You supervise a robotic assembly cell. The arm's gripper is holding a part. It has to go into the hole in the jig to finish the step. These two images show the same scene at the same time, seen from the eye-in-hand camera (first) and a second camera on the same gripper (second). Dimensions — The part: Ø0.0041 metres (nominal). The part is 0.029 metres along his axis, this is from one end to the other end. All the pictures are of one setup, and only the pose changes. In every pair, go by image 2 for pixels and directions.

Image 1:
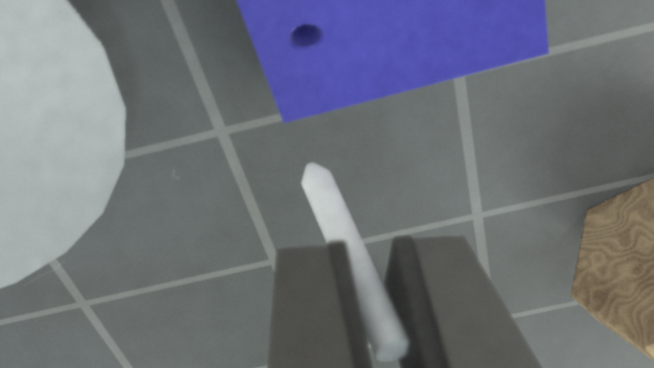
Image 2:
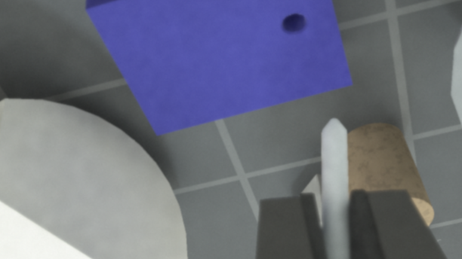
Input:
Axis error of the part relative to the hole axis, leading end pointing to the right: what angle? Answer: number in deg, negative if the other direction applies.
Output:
+10

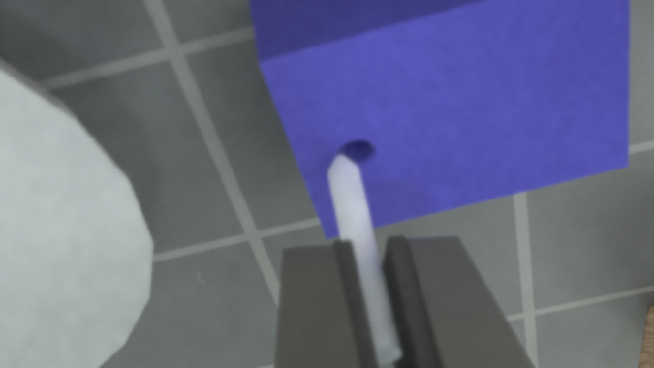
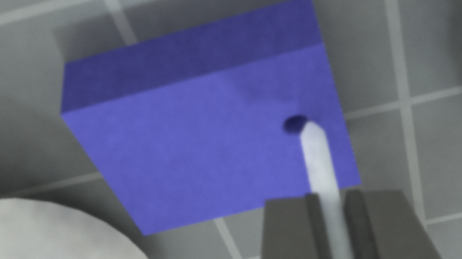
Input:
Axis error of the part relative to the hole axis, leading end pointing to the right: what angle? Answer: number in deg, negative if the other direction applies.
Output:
0

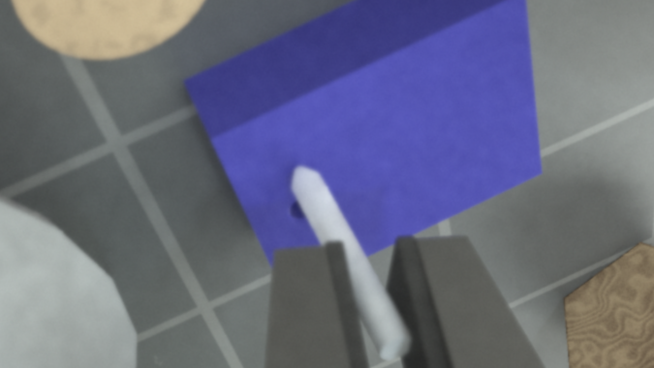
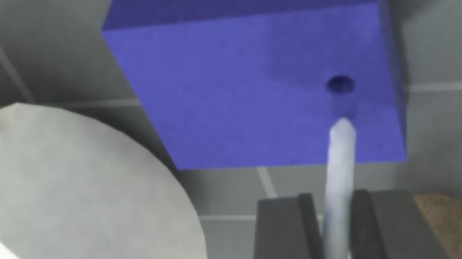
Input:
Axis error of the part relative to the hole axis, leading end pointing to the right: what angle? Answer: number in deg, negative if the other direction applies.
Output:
0

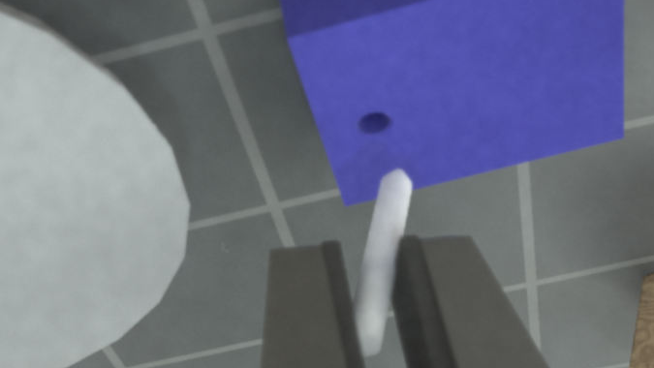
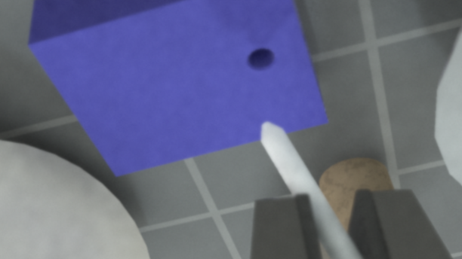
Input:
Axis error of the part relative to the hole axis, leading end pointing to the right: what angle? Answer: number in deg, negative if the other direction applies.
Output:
-19
